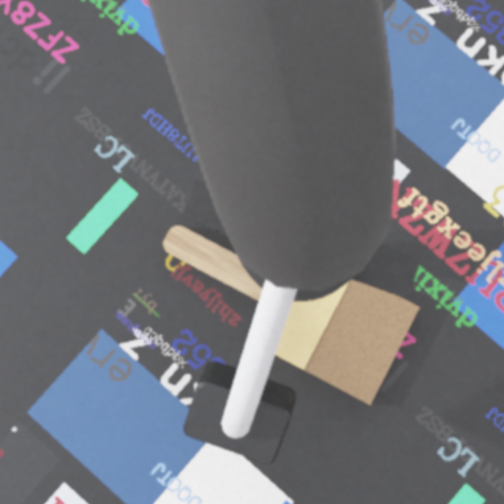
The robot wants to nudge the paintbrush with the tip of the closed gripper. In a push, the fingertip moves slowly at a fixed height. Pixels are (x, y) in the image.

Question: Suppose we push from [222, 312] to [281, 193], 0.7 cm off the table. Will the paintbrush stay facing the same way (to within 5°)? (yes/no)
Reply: no
